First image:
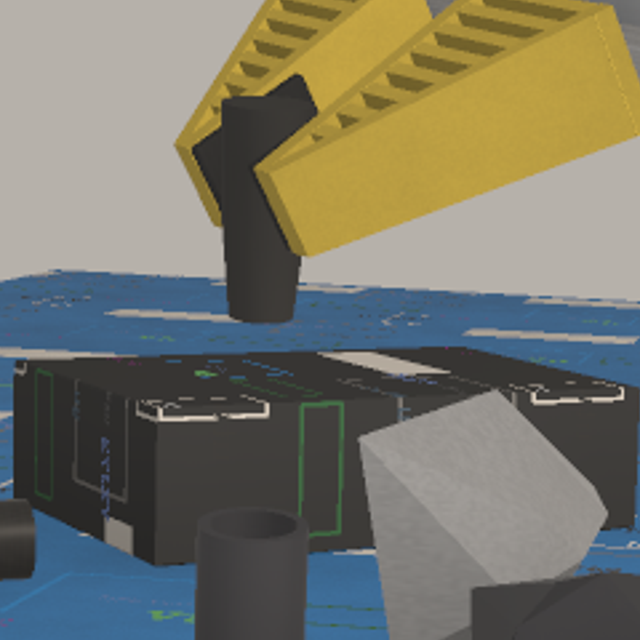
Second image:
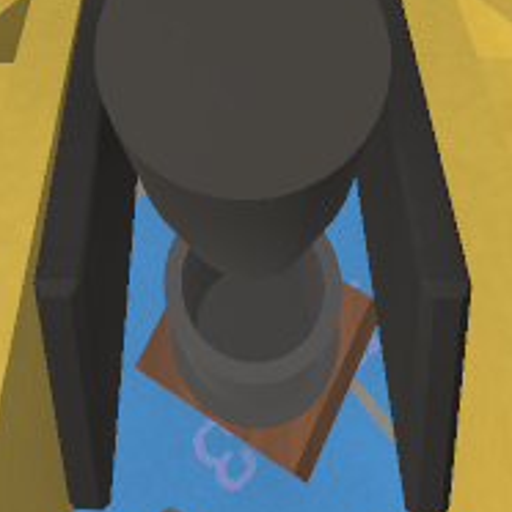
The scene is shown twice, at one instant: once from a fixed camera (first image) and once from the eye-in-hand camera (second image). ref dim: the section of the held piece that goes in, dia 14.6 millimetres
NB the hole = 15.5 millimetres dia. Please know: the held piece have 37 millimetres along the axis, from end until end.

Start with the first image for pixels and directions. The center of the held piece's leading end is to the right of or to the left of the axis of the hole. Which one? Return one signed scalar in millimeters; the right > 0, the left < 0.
0.1
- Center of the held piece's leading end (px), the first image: [260, 316]
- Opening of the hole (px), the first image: [253, 524]
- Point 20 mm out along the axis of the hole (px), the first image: [256, 414]
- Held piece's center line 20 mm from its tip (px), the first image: [264, 201]
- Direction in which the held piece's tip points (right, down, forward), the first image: [-0.08, 0.96, 0.27]
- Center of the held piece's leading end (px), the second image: [248, 205]
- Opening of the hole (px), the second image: [252, 282]
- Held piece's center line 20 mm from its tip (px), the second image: [245, 135]
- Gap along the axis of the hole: 37.4 mm
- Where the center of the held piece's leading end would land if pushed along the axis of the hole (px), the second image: [251, 283]
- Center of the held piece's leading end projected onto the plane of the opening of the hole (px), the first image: [254, 524]
